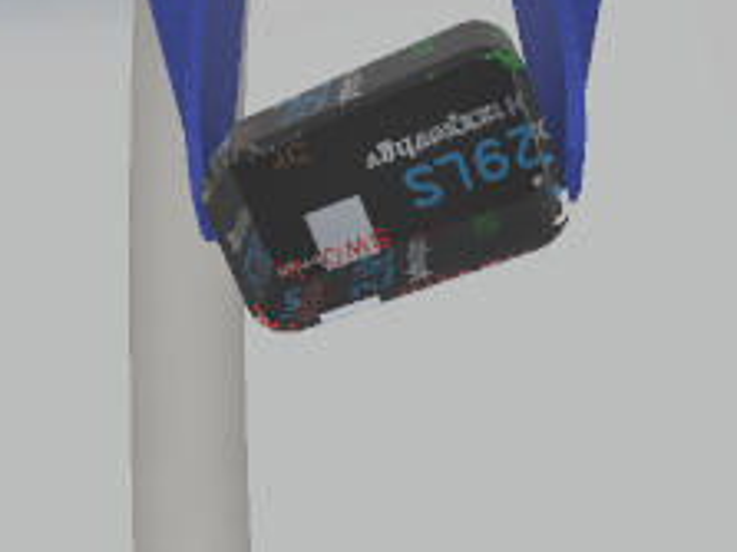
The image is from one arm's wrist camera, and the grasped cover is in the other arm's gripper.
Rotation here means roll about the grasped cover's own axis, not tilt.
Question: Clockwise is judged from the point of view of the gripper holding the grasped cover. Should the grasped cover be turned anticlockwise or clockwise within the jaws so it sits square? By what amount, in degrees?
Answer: Anticlockwise, 16 degrees

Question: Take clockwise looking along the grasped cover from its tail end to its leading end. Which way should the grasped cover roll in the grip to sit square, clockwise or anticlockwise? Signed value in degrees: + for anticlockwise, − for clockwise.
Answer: 16
